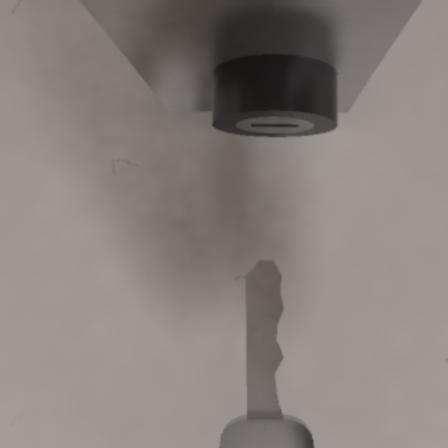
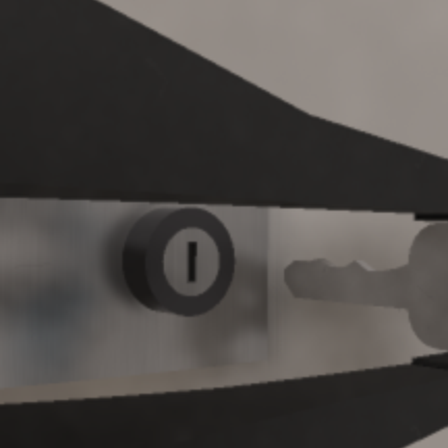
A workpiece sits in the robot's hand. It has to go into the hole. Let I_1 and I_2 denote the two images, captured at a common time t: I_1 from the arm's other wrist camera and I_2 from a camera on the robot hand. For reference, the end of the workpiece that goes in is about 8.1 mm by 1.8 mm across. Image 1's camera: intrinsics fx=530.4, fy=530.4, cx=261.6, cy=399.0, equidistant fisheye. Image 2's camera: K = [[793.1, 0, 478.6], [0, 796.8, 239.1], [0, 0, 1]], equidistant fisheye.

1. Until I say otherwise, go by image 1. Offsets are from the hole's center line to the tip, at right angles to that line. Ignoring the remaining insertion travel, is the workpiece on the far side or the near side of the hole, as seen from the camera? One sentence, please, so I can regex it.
It is on the far side.
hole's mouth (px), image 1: (274, 125)
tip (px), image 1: (266, 260)
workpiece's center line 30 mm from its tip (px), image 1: (266, 408)
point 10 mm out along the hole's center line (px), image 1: (274, 177)
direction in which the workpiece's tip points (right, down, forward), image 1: [0.00, -0.96, -0.29]
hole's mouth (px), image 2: (191, 262)
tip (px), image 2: (288, 274)
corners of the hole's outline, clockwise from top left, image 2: (187, 241), (196, 241), (196, 282), (187, 282)
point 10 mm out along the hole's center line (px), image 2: (218, 264)
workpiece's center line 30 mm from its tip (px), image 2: (405, 283)
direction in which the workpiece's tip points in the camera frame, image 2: [-0.80, -0.02, 0.60]
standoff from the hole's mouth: 25.4 mm
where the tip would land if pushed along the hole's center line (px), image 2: (212, 268)
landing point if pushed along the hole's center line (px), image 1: (267, 131)
